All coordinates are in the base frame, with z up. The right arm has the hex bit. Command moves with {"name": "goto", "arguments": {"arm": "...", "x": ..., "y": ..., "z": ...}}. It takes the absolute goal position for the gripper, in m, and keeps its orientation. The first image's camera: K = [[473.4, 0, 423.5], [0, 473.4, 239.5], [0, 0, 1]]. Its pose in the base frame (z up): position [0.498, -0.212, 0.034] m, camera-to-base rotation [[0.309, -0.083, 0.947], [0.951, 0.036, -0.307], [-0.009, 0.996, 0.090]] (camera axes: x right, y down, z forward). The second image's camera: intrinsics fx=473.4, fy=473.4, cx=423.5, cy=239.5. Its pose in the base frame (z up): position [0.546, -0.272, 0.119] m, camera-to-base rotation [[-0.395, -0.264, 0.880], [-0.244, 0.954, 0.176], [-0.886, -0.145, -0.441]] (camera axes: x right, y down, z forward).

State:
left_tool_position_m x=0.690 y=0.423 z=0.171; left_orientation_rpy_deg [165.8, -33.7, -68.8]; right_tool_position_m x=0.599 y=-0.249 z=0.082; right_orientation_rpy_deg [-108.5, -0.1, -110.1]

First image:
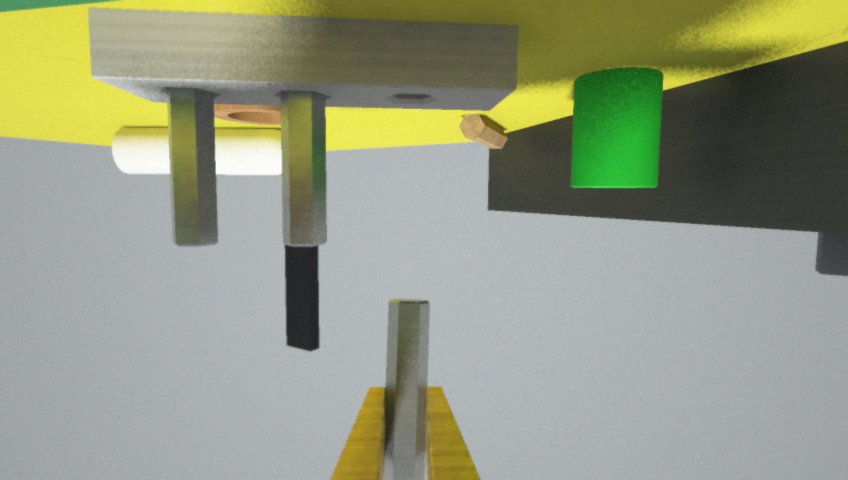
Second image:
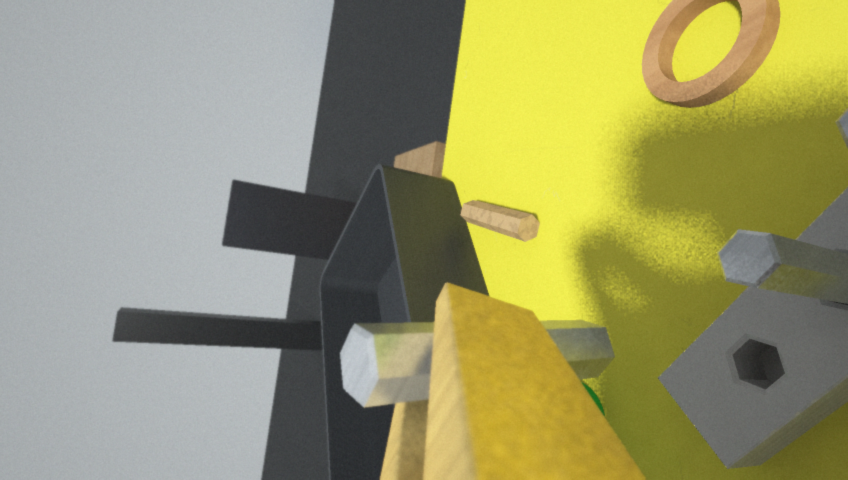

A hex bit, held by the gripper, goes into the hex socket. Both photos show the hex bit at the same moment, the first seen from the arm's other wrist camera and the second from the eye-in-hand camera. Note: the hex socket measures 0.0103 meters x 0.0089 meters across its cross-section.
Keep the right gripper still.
{"name": "goto", "arguments": {"arm": "right", "x": 0.599, "y": -0.249, "z": 0.082}}
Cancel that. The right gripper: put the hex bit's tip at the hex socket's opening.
{"name": "goto", "arguments": {"arm": "right", "x": 0.598, "y": -0.248, "z": 0.037}}
